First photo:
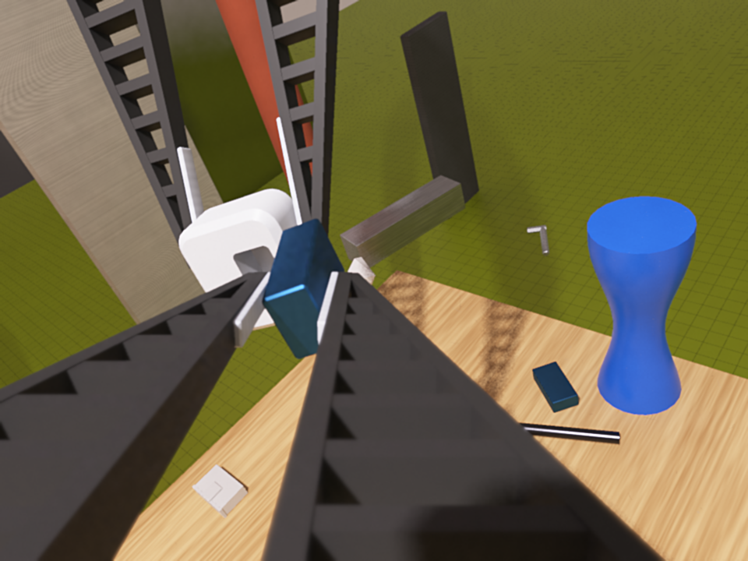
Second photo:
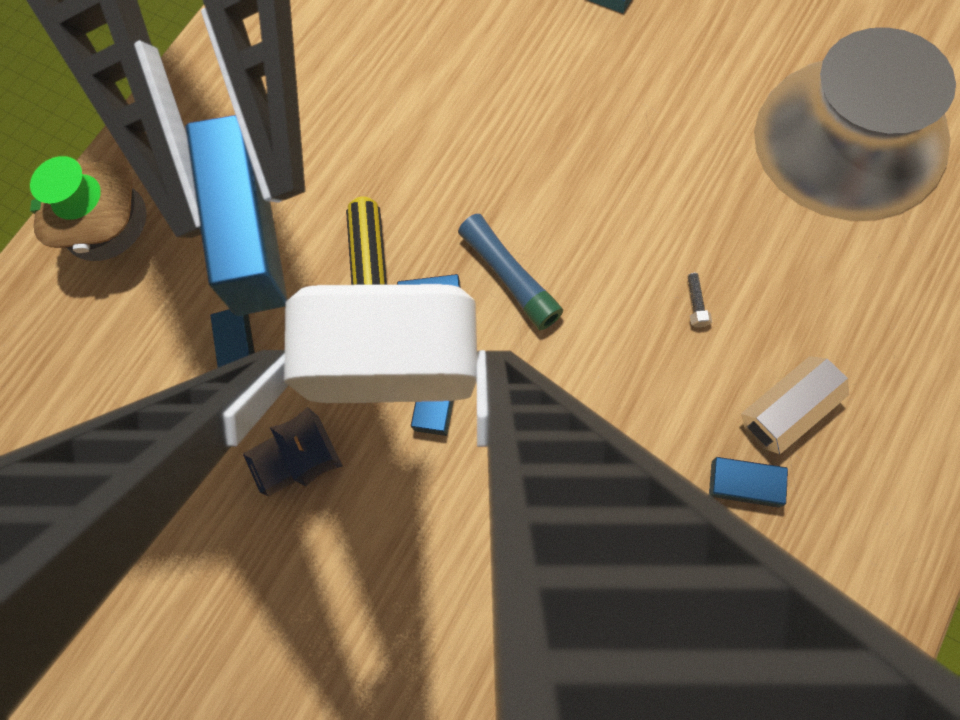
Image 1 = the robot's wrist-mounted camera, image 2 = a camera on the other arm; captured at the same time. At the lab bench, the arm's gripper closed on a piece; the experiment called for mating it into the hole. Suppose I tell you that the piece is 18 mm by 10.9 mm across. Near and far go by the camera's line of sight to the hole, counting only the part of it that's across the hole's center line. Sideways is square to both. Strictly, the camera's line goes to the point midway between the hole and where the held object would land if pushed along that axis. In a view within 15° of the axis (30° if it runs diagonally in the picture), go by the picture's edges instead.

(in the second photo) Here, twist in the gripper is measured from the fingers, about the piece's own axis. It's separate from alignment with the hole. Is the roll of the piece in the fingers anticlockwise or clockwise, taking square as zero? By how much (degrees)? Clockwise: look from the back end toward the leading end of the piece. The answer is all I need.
anticlockwise, 22 deg
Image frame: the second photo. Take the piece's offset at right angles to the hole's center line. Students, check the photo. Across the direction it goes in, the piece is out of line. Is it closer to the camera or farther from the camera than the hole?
Closer
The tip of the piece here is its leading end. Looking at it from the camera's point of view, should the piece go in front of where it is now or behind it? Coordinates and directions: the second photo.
behind
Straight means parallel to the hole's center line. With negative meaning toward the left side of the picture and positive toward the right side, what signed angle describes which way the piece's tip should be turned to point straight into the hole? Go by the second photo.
-10°
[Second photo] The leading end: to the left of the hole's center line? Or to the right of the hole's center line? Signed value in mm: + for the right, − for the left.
-19.8
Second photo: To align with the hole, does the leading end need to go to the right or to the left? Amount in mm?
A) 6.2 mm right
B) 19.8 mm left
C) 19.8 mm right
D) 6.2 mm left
C
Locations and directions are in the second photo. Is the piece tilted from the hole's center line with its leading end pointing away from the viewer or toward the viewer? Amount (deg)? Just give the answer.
toward, 6 deg
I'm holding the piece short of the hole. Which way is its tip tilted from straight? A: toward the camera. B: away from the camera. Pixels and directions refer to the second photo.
A
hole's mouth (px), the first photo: [264, 278]
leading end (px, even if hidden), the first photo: [314, 251]
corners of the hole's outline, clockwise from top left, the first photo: [230, 254], [267, 244], [297, 301], [261, 310]
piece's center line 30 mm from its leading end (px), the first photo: [302, 316]
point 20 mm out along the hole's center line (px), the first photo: [235, 318]
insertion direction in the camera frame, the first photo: [0.21, -0.52, 0.83]
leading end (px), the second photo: [251, 296]
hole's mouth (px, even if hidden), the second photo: [356, 310]
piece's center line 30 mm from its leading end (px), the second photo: [228, 157]
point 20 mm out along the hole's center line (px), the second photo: [356, 214]
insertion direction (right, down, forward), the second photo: [0.03, 0.98, -0.18]
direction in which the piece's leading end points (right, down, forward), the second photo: [0.23, 0.94, -0.24]
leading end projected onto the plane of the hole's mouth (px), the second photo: [250, 305]
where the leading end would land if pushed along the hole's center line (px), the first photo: [315, 248]
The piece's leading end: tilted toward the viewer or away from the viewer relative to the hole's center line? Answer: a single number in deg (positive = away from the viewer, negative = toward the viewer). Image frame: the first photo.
7
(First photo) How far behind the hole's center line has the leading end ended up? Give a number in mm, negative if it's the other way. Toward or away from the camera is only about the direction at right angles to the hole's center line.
-18.4
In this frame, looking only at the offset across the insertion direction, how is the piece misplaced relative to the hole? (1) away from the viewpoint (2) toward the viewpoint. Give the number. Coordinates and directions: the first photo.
2
